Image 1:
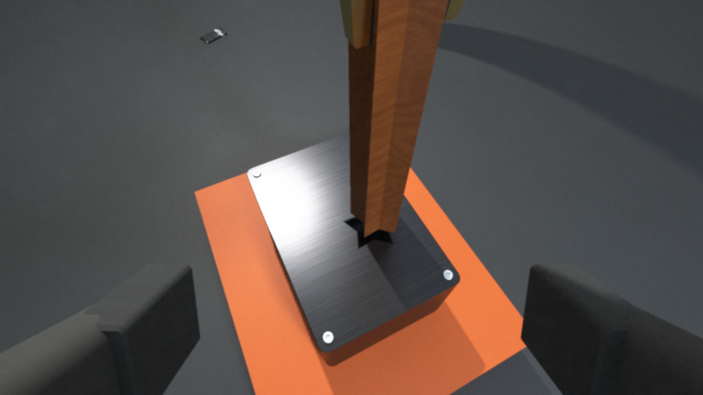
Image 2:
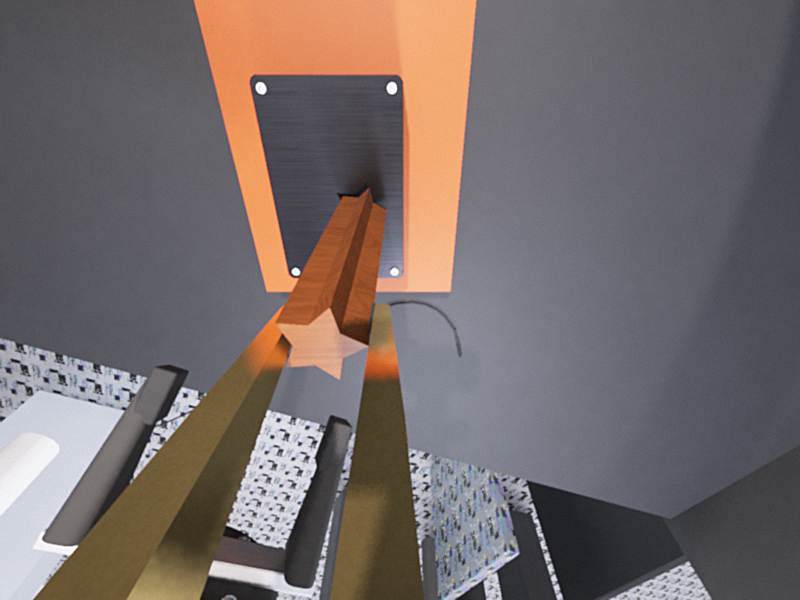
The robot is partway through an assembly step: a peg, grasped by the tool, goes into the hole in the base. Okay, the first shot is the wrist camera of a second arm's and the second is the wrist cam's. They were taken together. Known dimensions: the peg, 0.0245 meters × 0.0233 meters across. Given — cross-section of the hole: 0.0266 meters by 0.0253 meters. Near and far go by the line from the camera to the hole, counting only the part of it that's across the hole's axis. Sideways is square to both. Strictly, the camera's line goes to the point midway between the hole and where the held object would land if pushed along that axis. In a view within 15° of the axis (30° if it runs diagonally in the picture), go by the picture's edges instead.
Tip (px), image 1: [375, 216]
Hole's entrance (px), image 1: [371, 225]
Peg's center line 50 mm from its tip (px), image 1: [383, 152]
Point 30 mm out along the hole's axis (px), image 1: [374, 193]
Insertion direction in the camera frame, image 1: [0.00, 0.54, 0.84]
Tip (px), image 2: [363, 210]
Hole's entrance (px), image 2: [359, 208]
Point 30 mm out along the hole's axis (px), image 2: [352, 227]
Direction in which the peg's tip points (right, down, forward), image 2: [0.00, -0.54, 0.84]
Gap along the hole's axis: 5.2 mm
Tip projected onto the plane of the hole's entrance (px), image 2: [364, 207]
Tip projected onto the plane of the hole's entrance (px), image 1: [375, 221]

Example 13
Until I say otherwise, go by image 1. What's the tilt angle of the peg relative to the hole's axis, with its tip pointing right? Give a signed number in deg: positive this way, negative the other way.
0

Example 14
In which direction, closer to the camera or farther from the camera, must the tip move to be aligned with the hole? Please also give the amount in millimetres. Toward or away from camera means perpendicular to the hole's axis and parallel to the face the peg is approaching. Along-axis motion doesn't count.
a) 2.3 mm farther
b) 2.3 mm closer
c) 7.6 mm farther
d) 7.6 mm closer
b

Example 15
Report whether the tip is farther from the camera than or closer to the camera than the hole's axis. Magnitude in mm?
Farther, 2.3 mm

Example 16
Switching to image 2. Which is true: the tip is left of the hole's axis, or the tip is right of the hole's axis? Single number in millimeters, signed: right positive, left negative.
+2.2

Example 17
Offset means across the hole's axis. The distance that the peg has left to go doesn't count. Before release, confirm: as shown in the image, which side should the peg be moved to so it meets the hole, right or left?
Left
